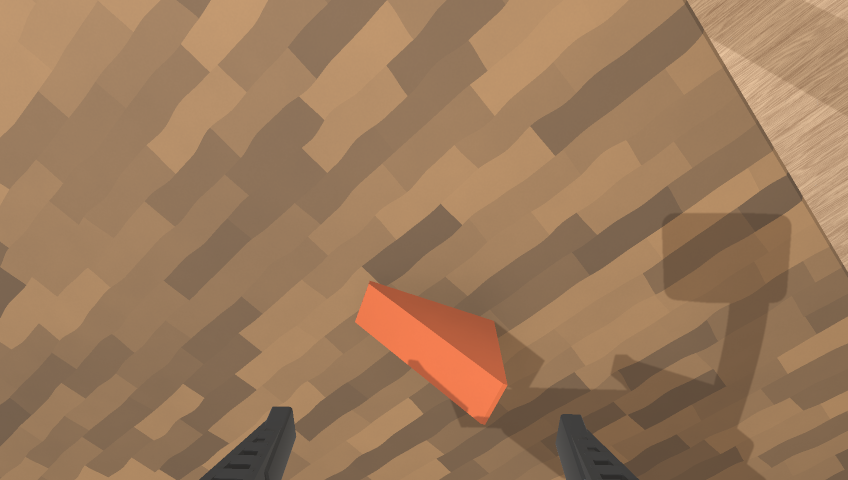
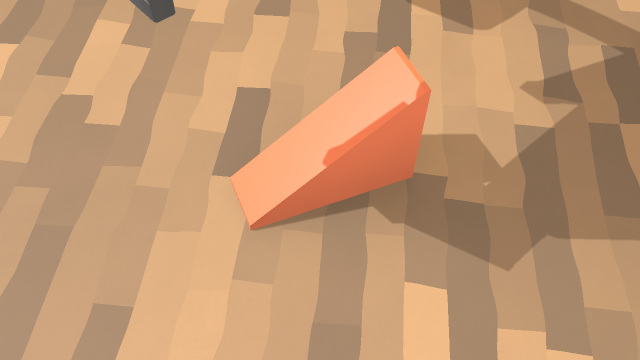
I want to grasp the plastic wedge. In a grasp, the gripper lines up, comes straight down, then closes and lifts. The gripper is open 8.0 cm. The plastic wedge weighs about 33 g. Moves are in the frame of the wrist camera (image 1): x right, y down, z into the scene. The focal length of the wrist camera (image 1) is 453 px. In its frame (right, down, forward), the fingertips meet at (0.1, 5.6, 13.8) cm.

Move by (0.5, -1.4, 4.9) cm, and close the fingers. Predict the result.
The fingers miss it, and close on air.

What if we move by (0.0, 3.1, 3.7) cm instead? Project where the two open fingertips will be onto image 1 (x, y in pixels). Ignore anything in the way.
(321, 464) and (529, 470)

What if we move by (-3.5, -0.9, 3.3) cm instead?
(225, 362) and (437, 367)

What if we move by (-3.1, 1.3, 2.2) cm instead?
(225, 433) and (450, 439)

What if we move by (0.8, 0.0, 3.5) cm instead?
(342, 384) and (551, 390)
